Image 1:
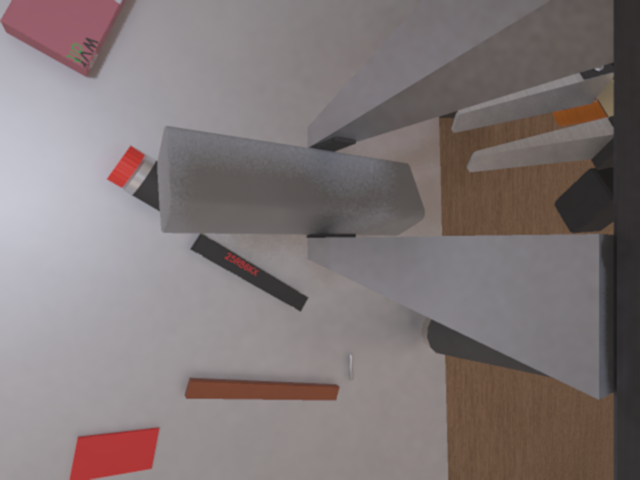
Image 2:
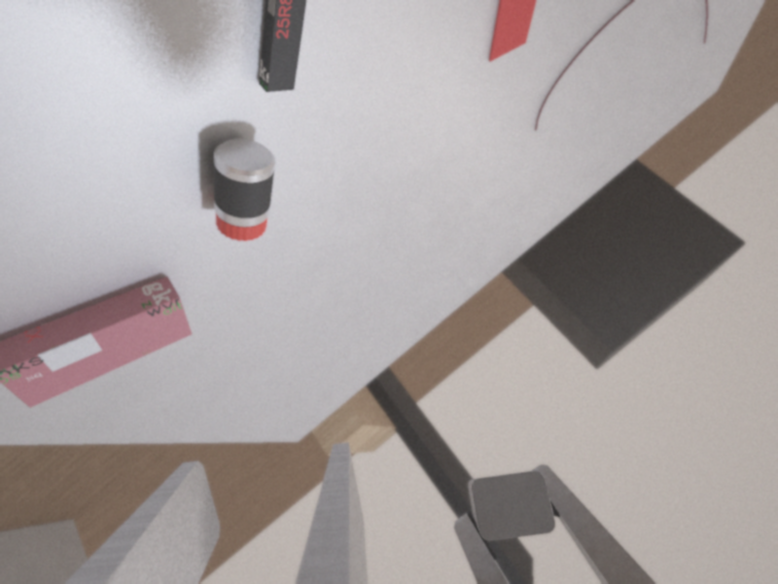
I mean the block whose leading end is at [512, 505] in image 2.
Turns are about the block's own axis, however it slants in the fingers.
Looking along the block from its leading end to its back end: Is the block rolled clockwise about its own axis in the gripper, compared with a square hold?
Yes
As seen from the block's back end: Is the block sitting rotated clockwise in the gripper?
No
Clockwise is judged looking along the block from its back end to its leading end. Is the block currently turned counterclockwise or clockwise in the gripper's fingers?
Counterclockwise
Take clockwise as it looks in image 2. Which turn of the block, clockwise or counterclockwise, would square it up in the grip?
Counterclockwise
